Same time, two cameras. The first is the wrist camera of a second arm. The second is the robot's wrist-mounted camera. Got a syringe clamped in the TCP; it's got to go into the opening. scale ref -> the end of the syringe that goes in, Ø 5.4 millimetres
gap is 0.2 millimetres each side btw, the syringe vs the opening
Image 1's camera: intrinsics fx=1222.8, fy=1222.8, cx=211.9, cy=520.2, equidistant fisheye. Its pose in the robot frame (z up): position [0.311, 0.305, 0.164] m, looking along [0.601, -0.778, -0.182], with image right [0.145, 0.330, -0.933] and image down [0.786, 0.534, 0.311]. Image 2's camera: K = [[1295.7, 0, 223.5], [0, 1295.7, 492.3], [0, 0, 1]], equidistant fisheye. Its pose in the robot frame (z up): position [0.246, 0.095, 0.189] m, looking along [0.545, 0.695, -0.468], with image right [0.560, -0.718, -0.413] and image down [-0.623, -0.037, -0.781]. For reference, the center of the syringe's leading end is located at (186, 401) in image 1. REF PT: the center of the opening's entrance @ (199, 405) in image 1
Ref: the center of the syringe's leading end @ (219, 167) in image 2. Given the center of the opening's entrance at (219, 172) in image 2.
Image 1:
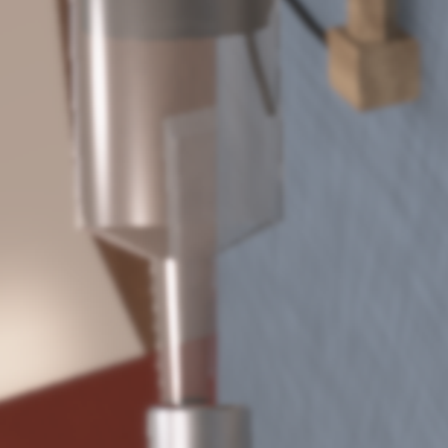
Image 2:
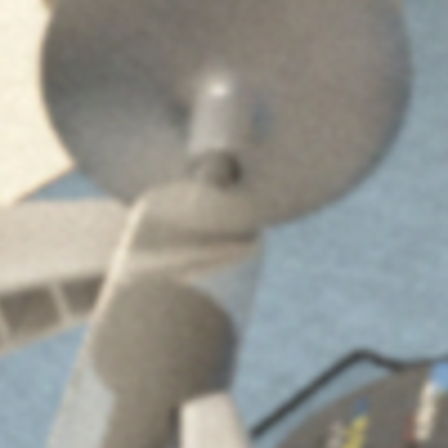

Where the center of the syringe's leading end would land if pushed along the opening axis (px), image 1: (186, 406)
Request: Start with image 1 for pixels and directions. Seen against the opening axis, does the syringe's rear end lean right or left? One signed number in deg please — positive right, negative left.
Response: 0
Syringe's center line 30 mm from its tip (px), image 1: (176, 56)
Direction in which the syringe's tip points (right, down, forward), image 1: [0.03, 0.97, 0.25]
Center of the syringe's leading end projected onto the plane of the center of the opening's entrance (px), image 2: (219, 165)
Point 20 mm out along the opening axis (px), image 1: (191, 179)
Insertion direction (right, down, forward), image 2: [0.03, -0.75, 0.66]
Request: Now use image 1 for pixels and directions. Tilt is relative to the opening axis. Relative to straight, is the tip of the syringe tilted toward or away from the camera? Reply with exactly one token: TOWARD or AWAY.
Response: AWAY
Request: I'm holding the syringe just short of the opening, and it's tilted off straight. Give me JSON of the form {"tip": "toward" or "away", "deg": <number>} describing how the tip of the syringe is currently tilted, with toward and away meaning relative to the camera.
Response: {"tip": "away", "deg": 9}
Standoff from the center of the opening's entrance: 0 mm
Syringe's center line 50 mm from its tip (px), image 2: (136, 439)
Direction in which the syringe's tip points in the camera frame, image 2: [0.18, -0.76, 0.62]
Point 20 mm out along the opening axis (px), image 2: (214, 262)
